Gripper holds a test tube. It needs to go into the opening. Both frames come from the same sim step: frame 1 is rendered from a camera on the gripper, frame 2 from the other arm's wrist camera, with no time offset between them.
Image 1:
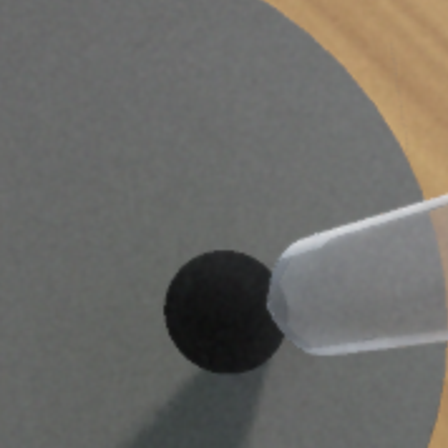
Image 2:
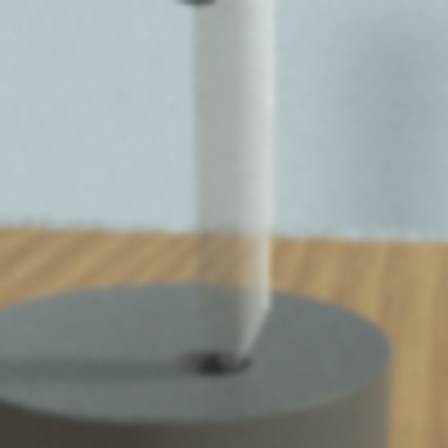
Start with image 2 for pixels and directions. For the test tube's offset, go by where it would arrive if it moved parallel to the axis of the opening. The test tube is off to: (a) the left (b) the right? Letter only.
b

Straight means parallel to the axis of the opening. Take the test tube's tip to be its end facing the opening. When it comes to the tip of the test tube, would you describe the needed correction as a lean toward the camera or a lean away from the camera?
Toward

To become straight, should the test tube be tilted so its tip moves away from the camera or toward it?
It should be tilted so its tip moves toward the camera.

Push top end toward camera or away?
away

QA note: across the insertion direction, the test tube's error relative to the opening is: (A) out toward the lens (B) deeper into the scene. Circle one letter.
A

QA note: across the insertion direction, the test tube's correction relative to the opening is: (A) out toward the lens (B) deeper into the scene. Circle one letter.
B

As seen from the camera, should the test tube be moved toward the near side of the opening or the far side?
far
